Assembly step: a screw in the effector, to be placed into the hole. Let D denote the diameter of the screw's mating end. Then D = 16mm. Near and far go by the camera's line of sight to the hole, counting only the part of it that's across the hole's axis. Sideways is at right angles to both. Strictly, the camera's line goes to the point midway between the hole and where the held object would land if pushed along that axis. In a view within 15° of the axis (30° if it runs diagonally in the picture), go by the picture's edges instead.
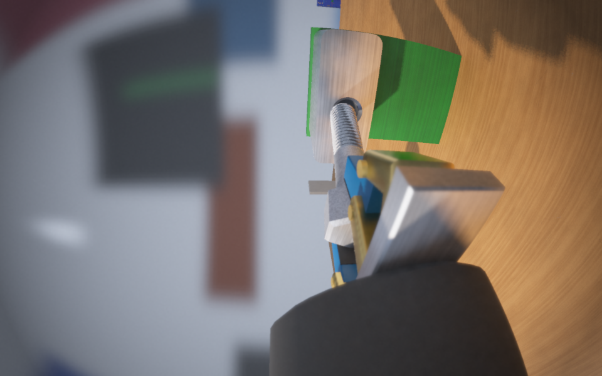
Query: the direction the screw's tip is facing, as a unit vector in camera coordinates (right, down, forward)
[0.04, -0.79, 0.61]
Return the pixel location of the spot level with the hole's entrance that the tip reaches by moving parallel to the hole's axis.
(341, 111)
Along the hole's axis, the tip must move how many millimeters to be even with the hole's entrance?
3.1 mm
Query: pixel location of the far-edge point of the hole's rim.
(353, 122)
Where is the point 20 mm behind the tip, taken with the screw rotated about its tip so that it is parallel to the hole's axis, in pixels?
(349, 125)
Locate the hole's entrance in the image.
(347, 112)
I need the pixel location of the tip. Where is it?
(342, 113)
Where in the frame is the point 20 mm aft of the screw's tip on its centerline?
(345, 133)
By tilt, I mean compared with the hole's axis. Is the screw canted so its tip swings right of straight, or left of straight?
Right
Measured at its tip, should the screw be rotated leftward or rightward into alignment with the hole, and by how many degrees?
Leftward, 12°
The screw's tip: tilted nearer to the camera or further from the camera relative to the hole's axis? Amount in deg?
9° nearer
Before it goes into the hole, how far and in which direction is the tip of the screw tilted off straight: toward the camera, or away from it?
9° toward the camera
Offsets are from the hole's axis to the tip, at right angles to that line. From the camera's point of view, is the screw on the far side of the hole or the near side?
The near side
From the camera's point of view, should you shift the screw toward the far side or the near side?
The far side
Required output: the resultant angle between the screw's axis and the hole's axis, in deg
15
